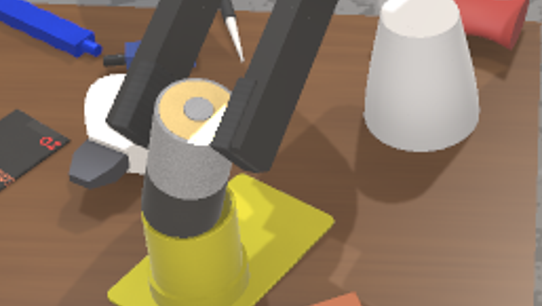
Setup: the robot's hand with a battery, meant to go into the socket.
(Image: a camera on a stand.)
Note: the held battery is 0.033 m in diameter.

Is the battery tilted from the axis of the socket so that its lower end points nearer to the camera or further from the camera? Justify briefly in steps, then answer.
Lower end at (181, 205)
50 mm back along its center line: (195, 128)
If it were straight, that would be at (167, 112)
The difference has a component of 16.6 px nearer to the camera
At about 1.67 px/mm, that's 16.6 / 1.67 = 9.9 mm
Its back end leans asin(9.9 / 50) = 11° that way, so its lower end points further from the camera
Answer: Further

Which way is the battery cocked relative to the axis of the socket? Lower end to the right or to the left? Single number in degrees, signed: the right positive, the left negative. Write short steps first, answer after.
Lower end at (181, 205)
50 mm back along its center line: (195, 128)
If it were straight, that would be at (167, 112)
The difference has a component of 25.2 px to the right
At about 2.63 px/mm, that's 25.2 / 2.63 = 9.6 mm
Its back end leans asin(9.6 / 50) = 11° that way, so its lower end points to the left
Answer: -11

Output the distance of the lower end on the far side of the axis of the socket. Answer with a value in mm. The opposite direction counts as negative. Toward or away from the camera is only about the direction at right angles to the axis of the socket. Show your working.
Lower end at (181, 205), socket at (188, 207)
Gap along the axis ≈ 4.9 mm
Pushed straight in, it lands at (182, 213)
Its miss has a component of 5.4 px nearer to the camera
Scale that way ≈ 1.69 px/mm
Offset = 5.4 / 1.69 = 3.2 mm
Answer: -3.2

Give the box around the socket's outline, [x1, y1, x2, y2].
[145, 177, 231, 237]

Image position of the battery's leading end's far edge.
(178, 172)

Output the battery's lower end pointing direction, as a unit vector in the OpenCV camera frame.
[-0.24, 0.70, 0.67]

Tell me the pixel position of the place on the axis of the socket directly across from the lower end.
(187, 198)
